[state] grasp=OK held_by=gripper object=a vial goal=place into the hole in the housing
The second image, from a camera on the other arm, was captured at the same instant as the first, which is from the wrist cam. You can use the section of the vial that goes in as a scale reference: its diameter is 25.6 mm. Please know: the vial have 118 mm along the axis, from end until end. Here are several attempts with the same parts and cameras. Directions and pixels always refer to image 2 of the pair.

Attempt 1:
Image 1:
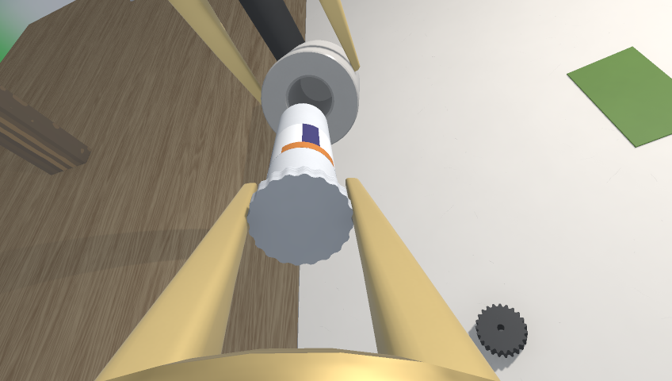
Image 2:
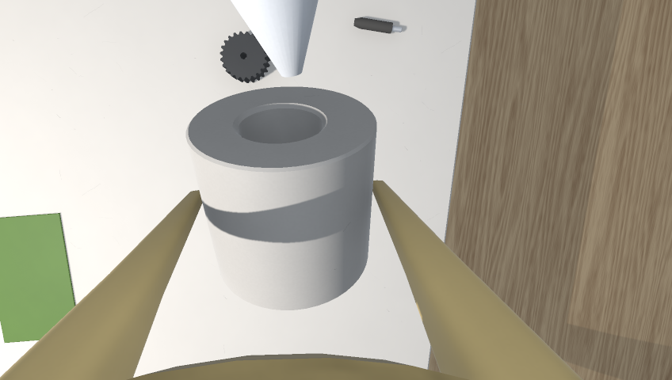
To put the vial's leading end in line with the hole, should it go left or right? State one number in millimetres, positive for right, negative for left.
-4.5
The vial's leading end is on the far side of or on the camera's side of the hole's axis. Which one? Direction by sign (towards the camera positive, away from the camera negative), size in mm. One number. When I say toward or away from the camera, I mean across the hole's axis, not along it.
-4.0

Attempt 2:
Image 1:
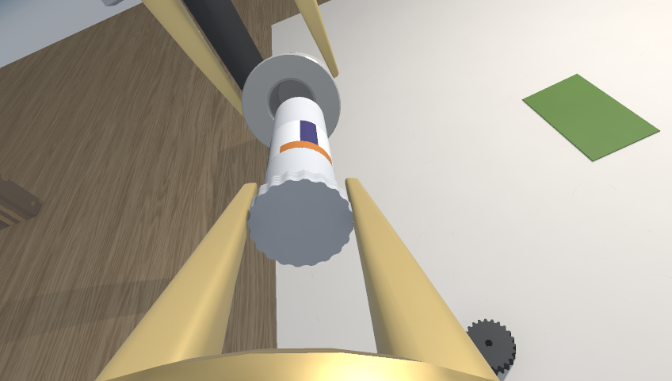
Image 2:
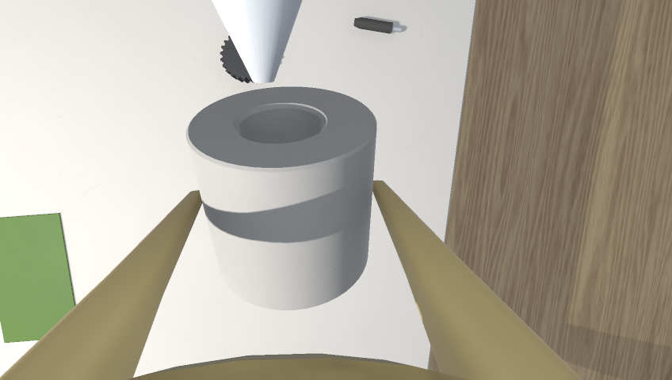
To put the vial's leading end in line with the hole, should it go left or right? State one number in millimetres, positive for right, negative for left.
3.9
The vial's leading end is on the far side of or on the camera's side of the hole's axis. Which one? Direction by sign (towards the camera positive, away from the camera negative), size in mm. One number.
-3.7

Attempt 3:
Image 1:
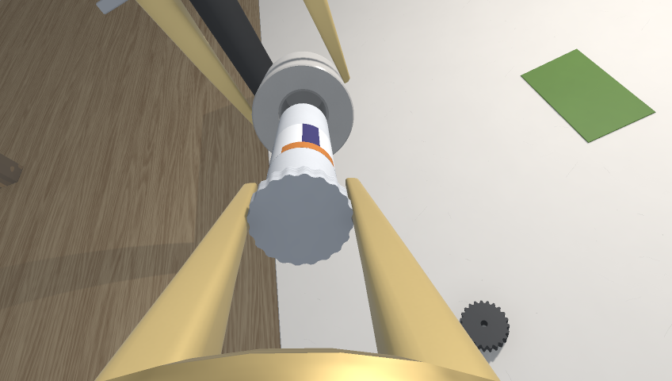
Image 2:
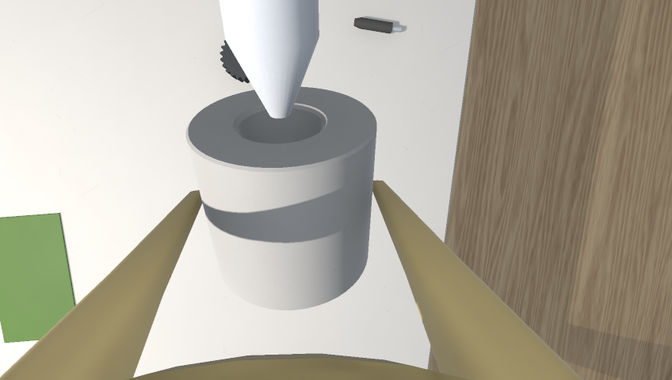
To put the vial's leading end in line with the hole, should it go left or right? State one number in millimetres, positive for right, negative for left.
0.0
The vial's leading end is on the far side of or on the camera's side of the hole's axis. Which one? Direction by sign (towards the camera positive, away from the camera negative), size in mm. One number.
0.0
